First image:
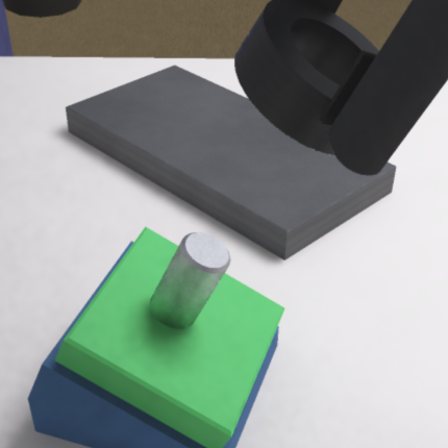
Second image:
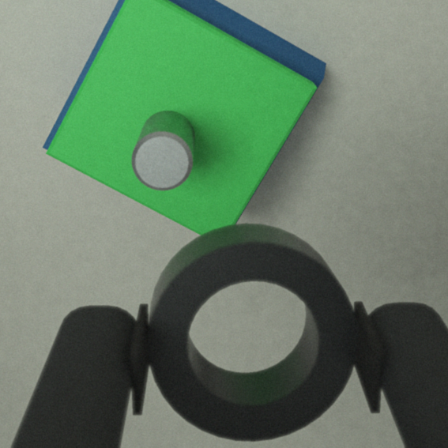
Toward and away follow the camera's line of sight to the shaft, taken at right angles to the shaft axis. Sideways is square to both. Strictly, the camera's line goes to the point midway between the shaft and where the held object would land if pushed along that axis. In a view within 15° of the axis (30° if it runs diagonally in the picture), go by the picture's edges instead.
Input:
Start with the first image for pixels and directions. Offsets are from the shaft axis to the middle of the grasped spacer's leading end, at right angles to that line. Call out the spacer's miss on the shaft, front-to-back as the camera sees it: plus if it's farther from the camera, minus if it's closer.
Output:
-19.9 mm

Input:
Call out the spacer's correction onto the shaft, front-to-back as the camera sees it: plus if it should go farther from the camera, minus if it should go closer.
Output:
+19.9 mm

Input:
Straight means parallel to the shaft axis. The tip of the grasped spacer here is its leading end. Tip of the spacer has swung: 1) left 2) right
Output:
1

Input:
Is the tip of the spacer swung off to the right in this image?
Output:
No.

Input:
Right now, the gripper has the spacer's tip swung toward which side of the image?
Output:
Left
